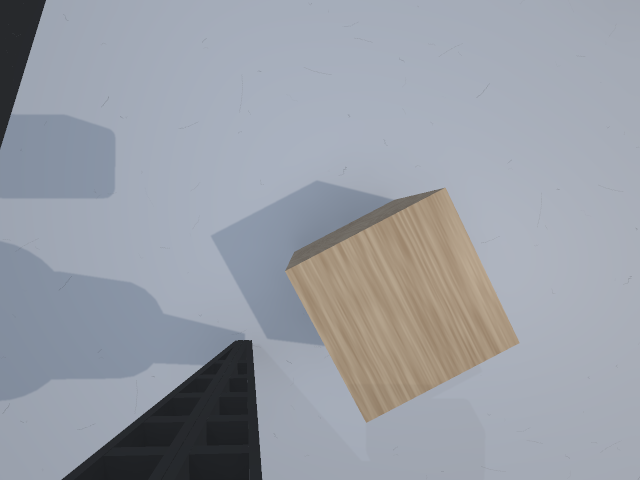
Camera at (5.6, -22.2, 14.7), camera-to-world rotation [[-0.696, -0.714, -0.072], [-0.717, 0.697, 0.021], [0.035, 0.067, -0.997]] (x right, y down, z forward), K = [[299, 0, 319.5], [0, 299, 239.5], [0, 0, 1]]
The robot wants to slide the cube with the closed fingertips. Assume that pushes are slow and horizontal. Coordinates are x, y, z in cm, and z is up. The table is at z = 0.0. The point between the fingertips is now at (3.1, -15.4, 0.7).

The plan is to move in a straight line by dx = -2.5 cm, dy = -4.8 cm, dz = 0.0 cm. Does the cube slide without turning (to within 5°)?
No.
